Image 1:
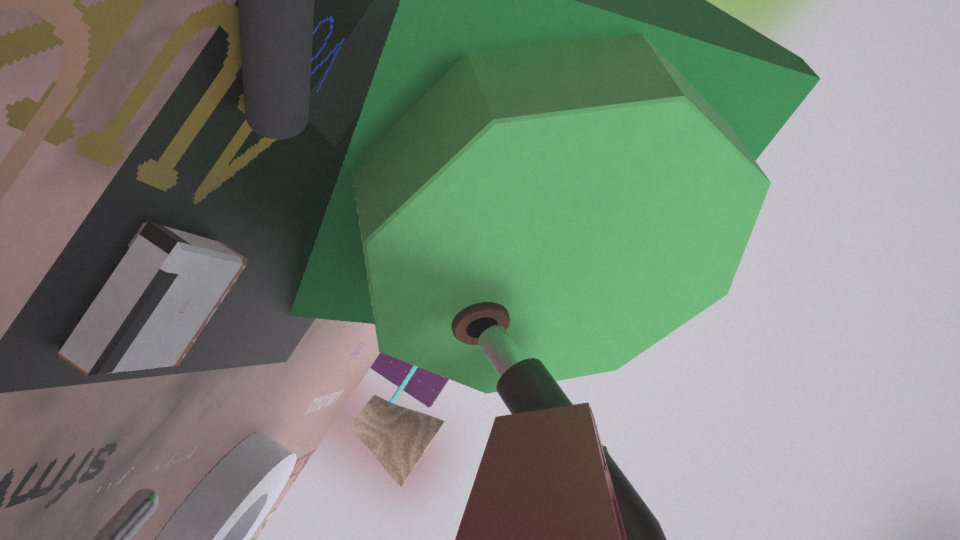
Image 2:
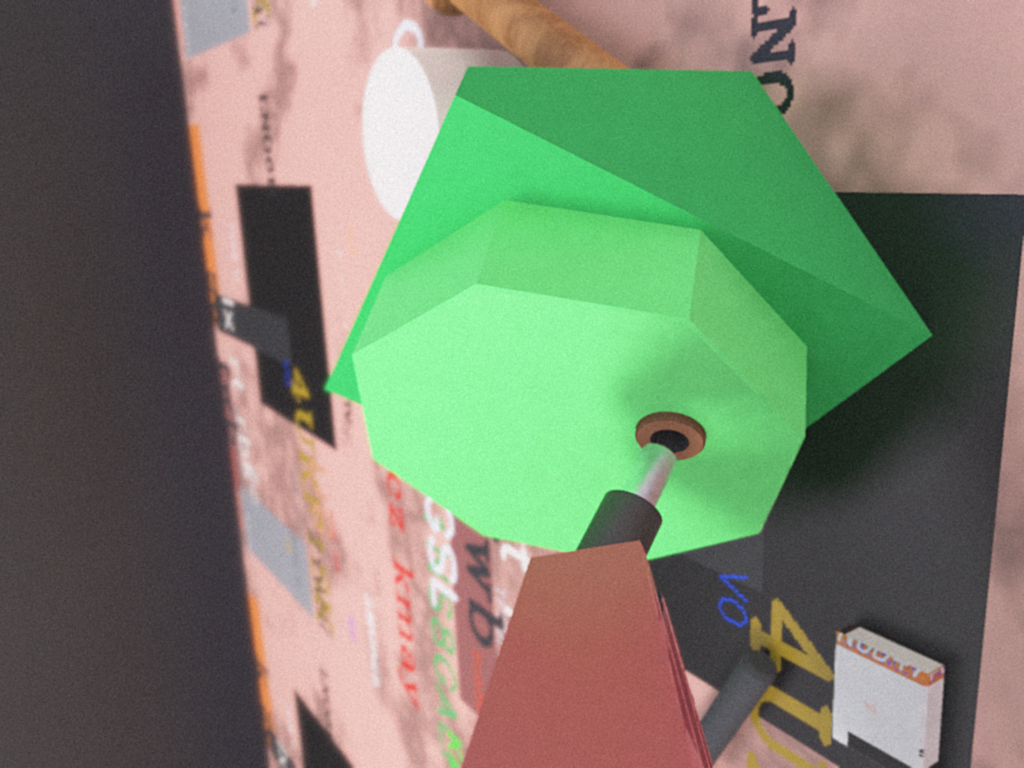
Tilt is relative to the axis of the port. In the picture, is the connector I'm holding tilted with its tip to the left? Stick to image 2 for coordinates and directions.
No
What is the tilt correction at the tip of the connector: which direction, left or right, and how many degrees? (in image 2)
Left, 15°
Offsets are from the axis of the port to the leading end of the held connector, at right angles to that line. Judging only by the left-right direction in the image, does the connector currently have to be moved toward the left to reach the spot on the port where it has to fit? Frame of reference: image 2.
No
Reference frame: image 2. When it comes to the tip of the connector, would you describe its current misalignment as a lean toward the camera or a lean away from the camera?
Toward
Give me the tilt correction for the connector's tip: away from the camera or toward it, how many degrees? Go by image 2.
Away from the camera, 2°
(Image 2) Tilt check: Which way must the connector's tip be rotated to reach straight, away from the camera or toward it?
The tip must be rotated 2° away from the camera.
